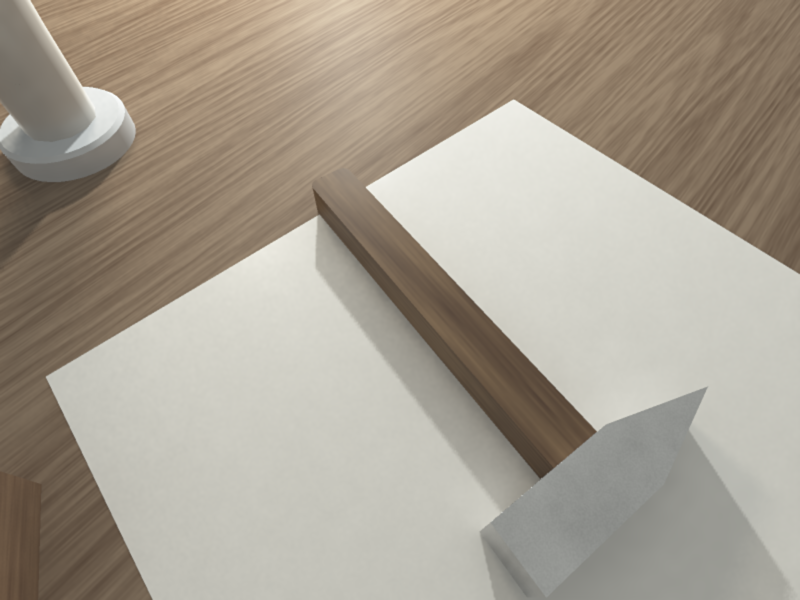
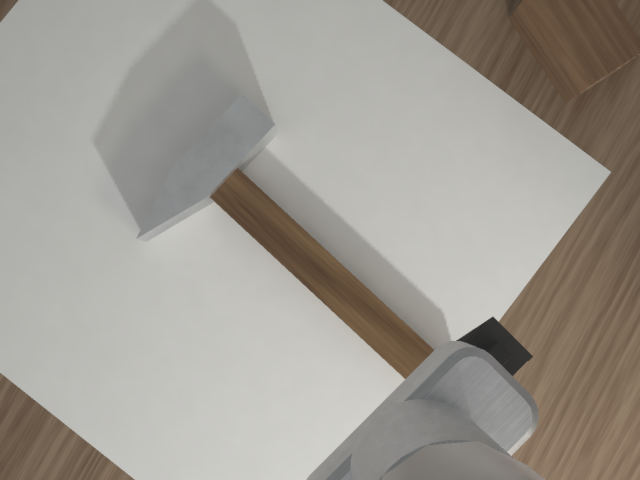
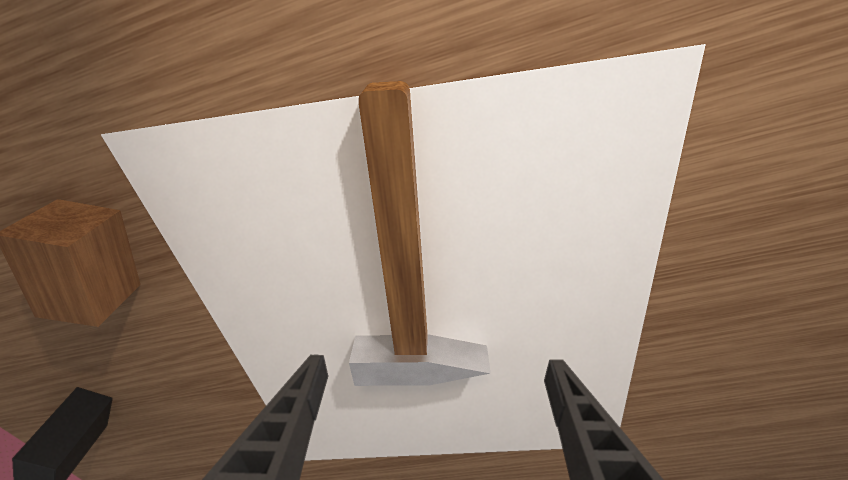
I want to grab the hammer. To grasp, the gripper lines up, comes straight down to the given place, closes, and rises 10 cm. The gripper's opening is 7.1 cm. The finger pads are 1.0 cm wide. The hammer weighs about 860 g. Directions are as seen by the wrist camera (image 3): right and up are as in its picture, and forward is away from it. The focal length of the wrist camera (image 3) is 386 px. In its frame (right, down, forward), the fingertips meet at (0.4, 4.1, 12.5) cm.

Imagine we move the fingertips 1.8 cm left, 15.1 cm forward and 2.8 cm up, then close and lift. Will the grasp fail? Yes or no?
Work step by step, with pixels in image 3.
Open fingertips: (354, 257) and (454, 258)
Their height above the table: 3.1 cm
Way in: clear.
Between the pads: nothing. They close 0.7 cm short of it.
Answer: Yes

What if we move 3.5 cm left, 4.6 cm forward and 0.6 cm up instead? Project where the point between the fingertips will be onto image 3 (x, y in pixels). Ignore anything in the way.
(354, 320)

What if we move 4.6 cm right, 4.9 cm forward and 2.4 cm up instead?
(533, 279)

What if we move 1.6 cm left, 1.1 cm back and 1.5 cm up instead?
(382, 330)

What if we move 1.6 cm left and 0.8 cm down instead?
(384, 391)

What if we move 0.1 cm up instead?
(435, 363)

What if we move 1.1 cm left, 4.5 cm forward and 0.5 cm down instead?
(408, 344)

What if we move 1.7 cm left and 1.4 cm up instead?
(383, 324)

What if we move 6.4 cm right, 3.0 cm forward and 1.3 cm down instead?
(592, 375)
